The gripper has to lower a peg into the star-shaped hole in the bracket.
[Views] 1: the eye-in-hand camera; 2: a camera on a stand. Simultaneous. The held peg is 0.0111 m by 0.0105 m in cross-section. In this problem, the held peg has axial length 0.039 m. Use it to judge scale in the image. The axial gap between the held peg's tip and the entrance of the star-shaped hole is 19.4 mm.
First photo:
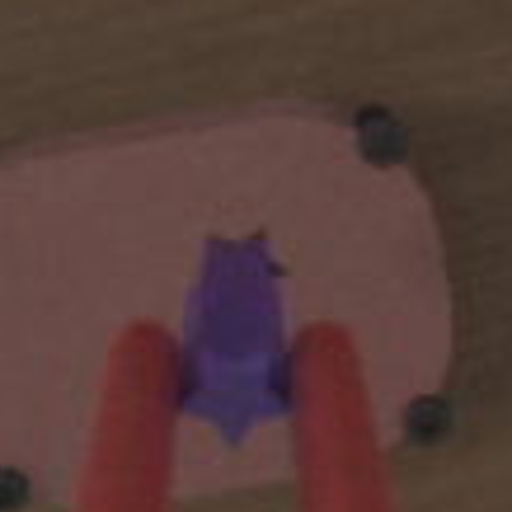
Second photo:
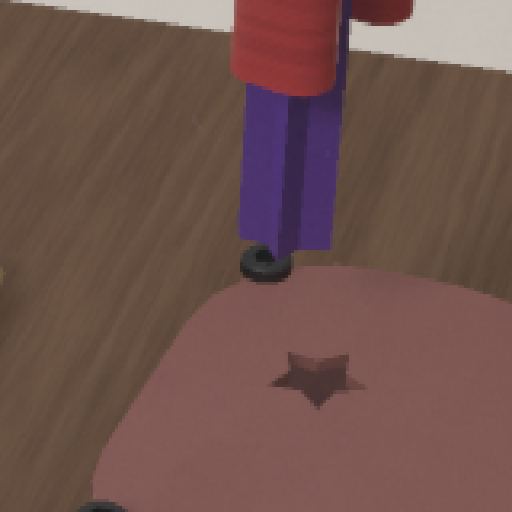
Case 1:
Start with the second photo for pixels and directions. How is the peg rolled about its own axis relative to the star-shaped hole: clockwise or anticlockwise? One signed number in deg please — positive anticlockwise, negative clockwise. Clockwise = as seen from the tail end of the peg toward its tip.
-10.6
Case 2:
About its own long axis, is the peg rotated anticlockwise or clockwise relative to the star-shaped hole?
clockwise
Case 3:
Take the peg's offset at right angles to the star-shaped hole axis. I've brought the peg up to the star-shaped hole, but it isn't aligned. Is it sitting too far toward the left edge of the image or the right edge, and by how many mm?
The left edge, 5 mm
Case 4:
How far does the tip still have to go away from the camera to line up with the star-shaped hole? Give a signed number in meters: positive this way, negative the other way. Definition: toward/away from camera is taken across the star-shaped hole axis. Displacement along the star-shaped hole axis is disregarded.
-0.001
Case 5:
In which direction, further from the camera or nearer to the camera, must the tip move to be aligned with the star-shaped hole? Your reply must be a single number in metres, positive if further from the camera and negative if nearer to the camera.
-0.001
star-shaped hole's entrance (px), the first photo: (244, 268)
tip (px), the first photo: (234, 274)
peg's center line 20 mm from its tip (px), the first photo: (233, 330)
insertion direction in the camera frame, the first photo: [-0.01, -0.28, 0.96]
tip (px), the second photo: (286, 235)
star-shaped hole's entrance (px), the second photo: (317, 377)
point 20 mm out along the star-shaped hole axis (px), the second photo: (330, 238)
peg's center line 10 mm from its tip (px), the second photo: (292, 161)
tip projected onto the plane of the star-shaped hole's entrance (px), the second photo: (276, 369)
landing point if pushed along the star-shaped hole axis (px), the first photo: (234, 231)
